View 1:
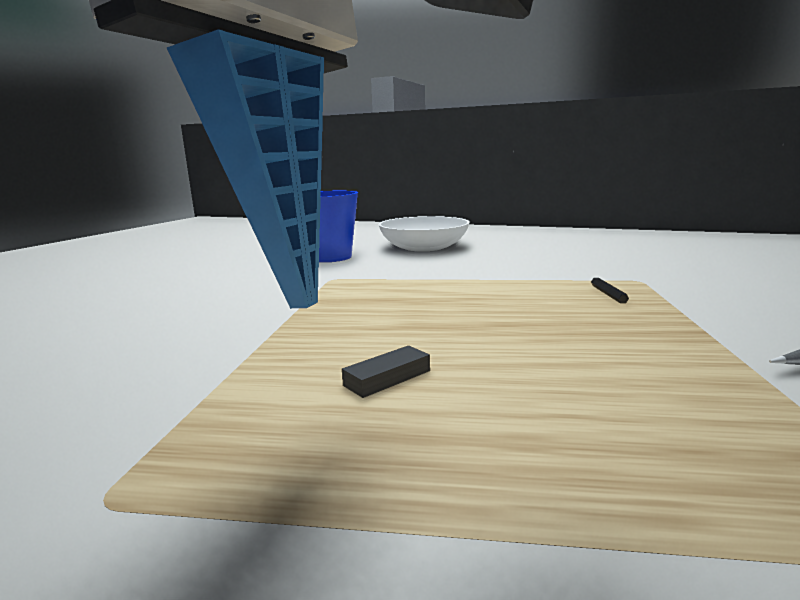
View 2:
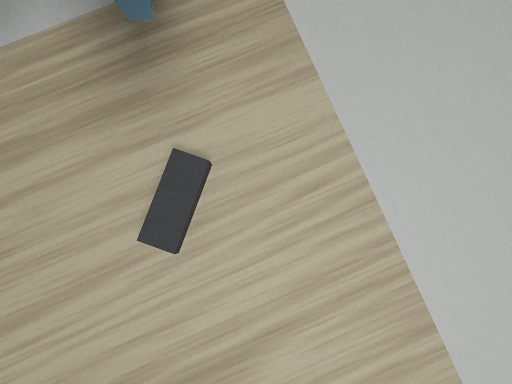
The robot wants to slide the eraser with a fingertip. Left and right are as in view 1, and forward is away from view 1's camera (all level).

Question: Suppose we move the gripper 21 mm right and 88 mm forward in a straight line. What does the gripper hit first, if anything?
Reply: Nothing
